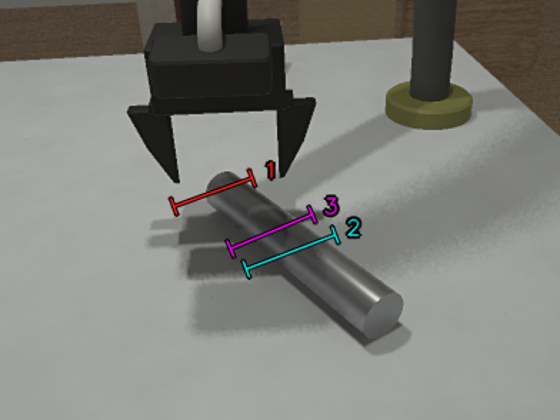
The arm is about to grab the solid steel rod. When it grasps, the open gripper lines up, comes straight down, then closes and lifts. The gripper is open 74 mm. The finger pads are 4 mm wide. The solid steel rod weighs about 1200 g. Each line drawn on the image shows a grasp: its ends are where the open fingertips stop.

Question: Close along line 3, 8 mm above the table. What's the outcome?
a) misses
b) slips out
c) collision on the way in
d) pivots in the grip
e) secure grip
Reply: d
